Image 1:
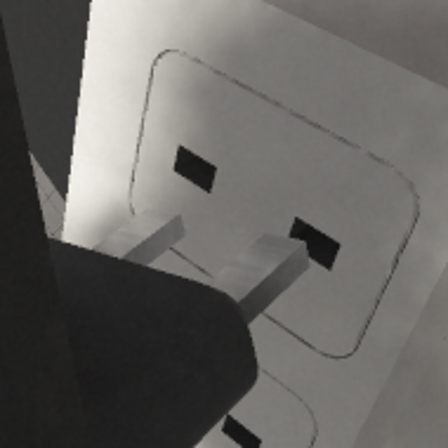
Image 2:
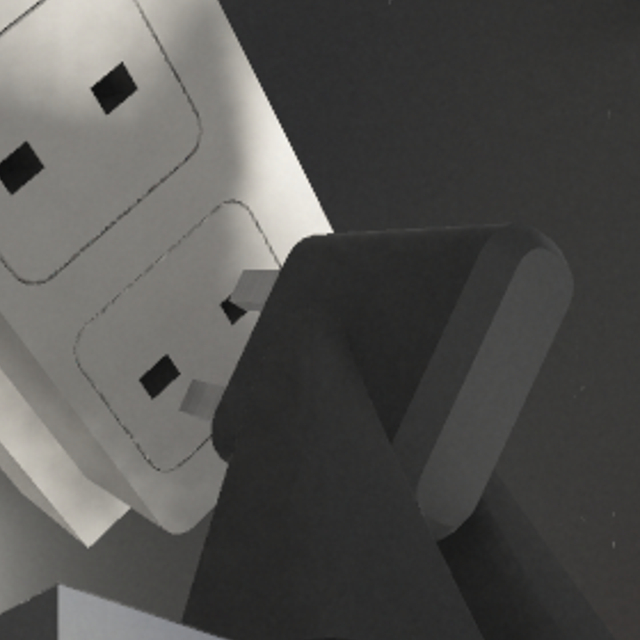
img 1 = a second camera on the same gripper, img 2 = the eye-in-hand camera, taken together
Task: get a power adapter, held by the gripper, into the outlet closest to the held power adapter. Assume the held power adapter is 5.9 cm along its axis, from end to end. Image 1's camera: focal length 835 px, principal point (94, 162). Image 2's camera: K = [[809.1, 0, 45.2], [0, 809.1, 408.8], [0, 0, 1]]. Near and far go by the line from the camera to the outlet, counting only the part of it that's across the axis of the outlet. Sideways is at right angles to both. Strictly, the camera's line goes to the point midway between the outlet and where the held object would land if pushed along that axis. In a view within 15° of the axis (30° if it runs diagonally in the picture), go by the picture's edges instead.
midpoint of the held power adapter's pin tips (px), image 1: (225, 232)
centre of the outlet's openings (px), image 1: (251, 204)
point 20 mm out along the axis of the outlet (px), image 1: (167, 264)
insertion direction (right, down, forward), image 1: [0.69, -0.38, 0.62]
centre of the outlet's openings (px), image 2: (200, 339)
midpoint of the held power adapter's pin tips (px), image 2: (217, 344)
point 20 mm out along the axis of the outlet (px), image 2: (267, 355)
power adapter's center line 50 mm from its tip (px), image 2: (433, 378)
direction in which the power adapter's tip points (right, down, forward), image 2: [-0.35, -0.16, 0.92]
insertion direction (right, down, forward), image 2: [-0.40, -0.22, 0.89]
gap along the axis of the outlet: 7.3 mm
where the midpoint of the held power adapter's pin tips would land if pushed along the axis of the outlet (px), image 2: (195, 338)
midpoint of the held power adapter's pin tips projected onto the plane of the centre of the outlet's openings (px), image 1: (254, 211)
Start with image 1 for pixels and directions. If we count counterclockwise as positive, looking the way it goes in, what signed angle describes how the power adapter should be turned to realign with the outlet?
-25°
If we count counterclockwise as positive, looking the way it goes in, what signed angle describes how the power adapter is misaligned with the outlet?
25°
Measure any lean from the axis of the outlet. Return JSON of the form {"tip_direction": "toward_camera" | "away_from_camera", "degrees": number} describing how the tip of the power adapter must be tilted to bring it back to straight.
{"tip_direction": "away_from_camera", "degrees": 4}
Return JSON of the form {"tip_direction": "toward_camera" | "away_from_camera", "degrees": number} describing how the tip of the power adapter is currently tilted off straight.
{"tip_direction": "toward_camera", "degrees": 4}
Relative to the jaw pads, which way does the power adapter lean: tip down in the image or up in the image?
up
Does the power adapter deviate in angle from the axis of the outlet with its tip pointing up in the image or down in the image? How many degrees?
up, 2°
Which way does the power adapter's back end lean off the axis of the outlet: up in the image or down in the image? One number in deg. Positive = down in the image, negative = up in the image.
2
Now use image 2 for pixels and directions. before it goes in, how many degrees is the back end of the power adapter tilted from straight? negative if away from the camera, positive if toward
+4°
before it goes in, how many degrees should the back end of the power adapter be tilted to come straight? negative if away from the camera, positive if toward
-4°
